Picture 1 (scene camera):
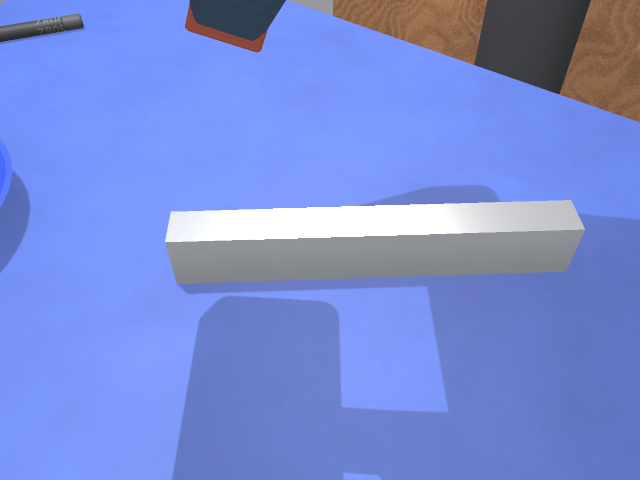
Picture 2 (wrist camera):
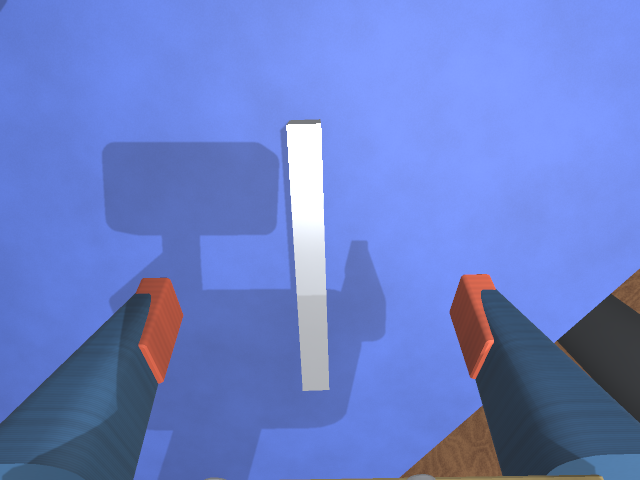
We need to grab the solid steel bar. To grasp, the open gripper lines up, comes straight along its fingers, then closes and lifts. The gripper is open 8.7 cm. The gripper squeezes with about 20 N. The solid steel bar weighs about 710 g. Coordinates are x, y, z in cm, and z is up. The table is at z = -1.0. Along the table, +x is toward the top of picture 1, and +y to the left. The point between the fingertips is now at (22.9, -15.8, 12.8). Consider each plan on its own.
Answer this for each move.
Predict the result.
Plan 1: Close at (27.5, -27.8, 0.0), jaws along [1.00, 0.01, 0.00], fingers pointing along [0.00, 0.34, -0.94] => A finger hits the solid steel bar on the way in.
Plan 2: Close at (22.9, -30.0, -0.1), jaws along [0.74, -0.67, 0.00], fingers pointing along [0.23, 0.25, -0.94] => It slips out as the fingers close.
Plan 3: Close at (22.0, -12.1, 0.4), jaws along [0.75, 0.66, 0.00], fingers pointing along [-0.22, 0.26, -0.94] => It swings in the fingers, since they grip too far from its center of mass.
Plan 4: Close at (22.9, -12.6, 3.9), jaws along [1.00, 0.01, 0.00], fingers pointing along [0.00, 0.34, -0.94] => The fingers miss it, and close on air.
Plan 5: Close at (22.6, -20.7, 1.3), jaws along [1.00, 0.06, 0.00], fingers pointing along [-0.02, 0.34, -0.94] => It's held firmly, and lifts cleanly.
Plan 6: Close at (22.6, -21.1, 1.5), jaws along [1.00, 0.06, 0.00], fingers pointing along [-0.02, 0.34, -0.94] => It's held firmly, and lifts cleanly.
